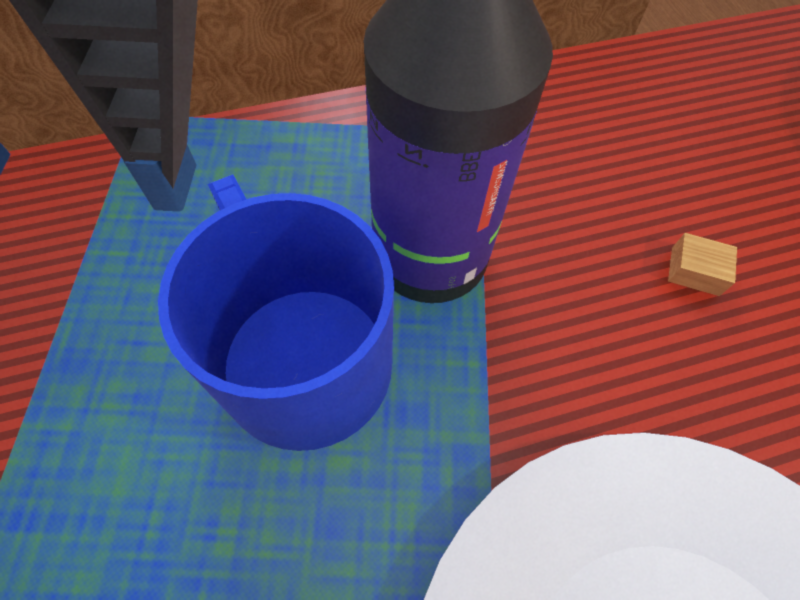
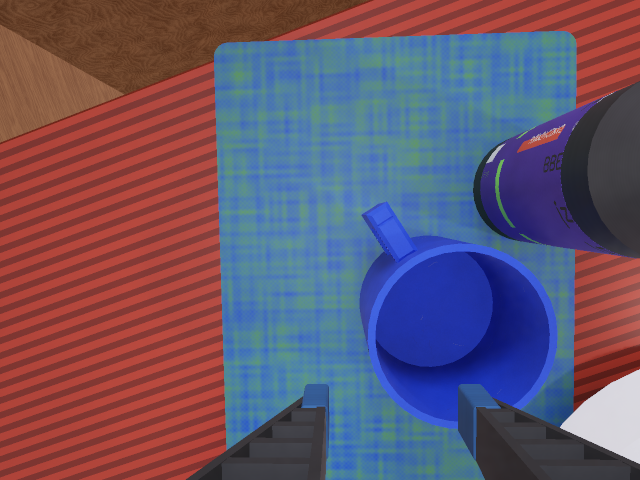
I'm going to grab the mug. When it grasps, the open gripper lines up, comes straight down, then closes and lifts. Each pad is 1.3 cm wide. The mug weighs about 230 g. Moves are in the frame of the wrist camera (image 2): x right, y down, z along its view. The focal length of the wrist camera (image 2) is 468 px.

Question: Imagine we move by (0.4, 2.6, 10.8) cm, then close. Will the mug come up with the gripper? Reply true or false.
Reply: false
